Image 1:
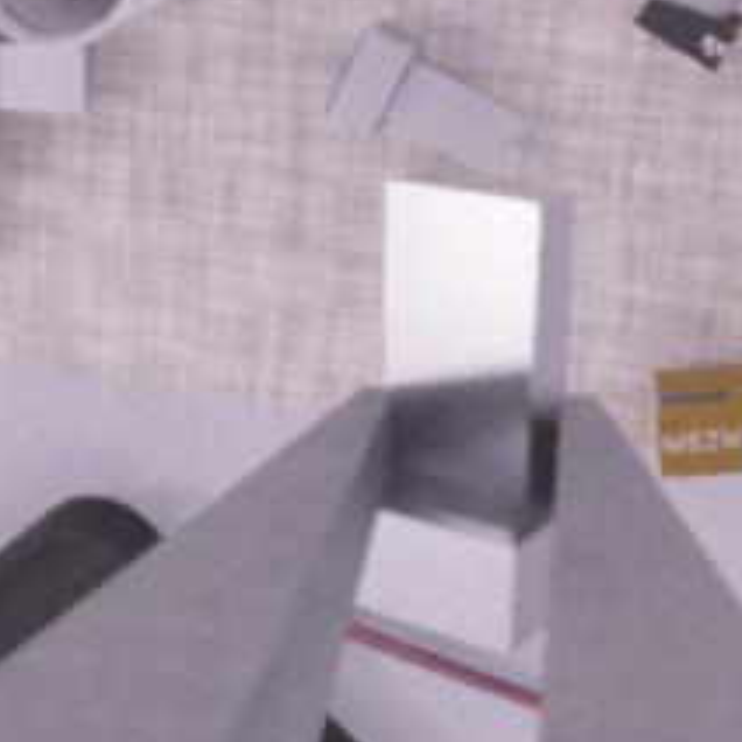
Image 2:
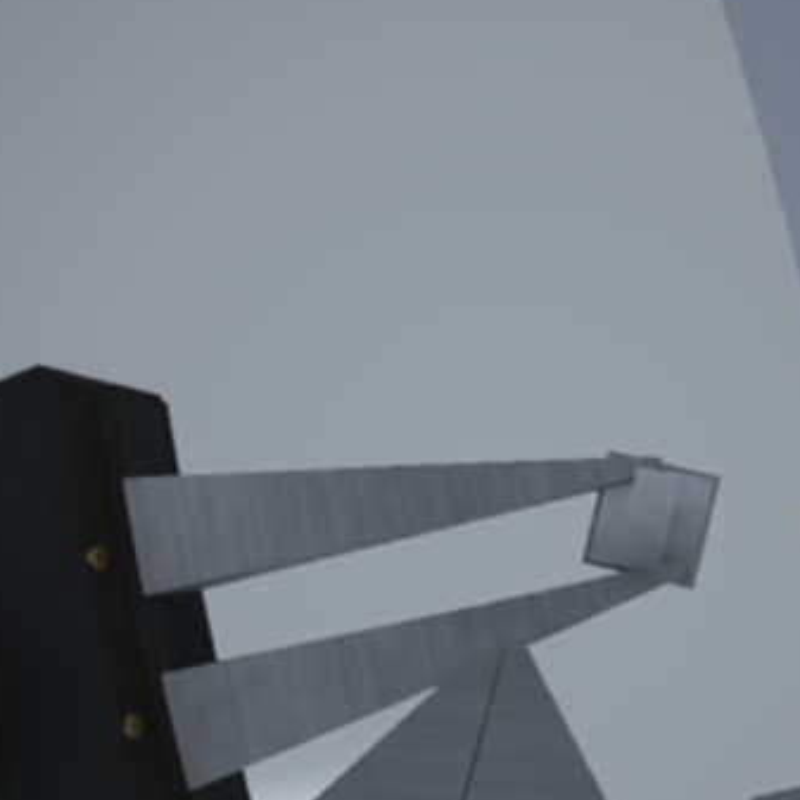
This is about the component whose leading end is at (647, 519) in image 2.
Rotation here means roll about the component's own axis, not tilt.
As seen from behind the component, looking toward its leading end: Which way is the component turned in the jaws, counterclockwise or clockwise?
Counterclockwise
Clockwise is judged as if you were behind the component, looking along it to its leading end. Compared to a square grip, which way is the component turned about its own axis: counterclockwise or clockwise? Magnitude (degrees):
Counterclockwise, 27°
